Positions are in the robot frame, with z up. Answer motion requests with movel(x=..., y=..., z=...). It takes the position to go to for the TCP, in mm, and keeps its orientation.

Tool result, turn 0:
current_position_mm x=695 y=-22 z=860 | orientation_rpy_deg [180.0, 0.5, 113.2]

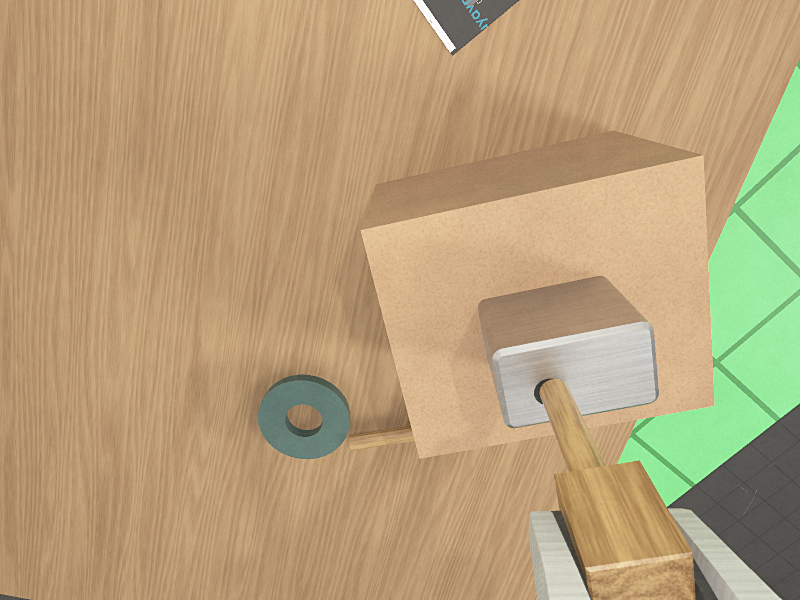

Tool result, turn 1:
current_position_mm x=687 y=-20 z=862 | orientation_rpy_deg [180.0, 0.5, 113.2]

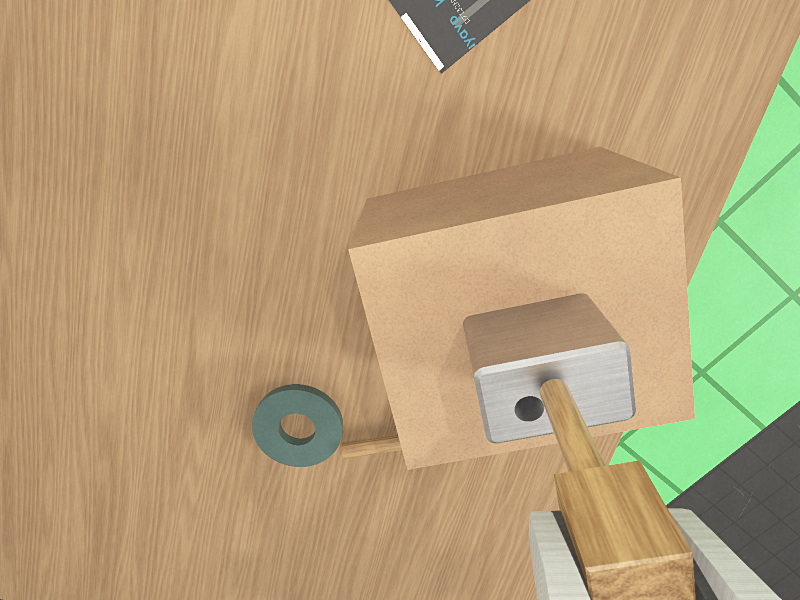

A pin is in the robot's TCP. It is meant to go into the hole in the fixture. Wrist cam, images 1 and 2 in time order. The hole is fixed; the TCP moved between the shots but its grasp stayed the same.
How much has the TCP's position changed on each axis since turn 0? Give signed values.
x=-8 y=2 z=2
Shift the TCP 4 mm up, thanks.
movel(x=687, y=-20, z=866)
